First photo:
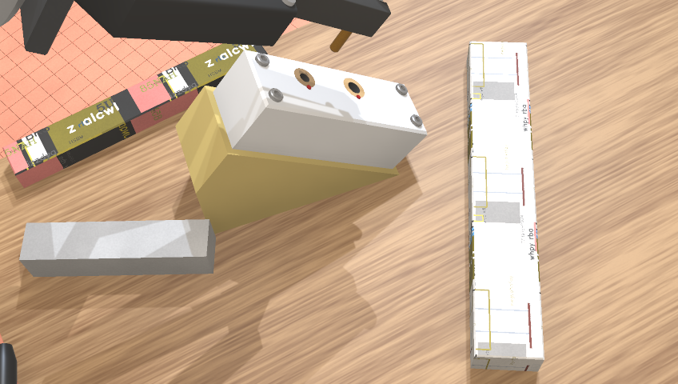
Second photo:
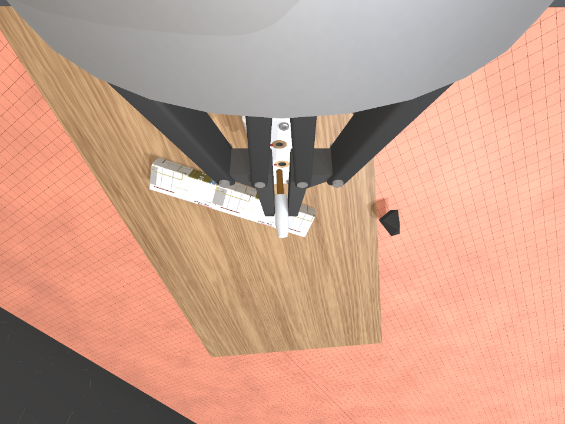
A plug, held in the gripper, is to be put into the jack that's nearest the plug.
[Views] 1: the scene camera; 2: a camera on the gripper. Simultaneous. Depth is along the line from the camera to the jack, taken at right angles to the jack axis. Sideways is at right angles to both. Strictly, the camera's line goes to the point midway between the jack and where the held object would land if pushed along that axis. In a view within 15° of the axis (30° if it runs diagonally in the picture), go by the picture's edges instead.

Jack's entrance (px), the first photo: (304, 77)
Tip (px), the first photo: (333, 49)
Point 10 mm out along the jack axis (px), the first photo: (318, 60)
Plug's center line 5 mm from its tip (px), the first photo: (340, 40)
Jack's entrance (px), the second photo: (279, 144)
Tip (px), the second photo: (279, 170)
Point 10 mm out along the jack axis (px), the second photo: (279, 158)
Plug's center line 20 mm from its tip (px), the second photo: (280, 199)
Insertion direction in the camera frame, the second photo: [0.00, -0.95, 0.32]
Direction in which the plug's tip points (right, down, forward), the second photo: [-0.05, -0.94, 0.34]
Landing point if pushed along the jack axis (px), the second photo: (279, 146)
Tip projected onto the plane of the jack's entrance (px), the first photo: (308, 78)

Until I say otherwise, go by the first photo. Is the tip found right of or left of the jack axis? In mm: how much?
1.6 mm right

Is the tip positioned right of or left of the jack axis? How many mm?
1.6 mm right

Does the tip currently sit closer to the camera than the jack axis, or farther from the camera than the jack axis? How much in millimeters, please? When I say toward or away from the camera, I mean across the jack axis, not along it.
1.3 mm farther

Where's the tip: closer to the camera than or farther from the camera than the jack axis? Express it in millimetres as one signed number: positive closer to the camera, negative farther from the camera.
-1.3

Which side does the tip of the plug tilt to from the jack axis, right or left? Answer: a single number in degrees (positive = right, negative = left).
3

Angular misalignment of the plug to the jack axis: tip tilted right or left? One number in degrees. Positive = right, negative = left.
3

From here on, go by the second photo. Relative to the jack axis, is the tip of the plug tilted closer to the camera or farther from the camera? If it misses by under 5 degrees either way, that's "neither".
neither
